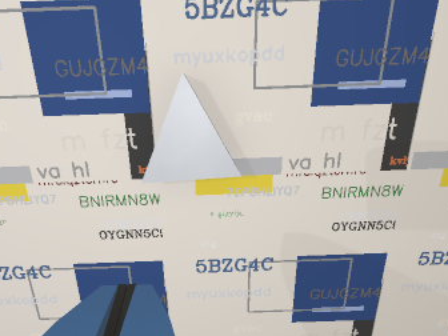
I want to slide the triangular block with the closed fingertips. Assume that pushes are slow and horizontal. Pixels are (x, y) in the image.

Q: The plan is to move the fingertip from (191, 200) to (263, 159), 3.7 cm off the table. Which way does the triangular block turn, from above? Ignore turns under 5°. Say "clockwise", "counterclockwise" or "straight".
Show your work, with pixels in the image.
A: In the image, it goes mostly right.
The center of mass is at (189, 142).
The push's line passes below the center of mass.
Pushing right, below the center of mass, turns it counterclockwise.
Answer: counterclockwise
